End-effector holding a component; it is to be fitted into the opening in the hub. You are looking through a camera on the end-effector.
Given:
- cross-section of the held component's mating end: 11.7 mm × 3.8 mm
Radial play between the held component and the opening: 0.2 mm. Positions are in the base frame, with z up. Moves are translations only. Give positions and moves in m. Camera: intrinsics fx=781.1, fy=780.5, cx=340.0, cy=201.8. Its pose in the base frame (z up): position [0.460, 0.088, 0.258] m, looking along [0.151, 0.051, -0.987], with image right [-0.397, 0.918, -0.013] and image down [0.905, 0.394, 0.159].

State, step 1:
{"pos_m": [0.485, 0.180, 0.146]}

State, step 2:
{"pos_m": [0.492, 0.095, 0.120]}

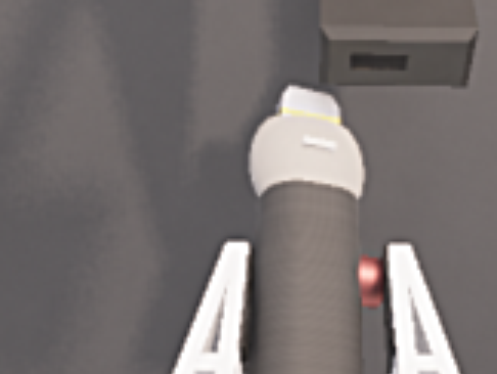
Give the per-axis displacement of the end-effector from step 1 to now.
[0.007, -0.085, -0.026]
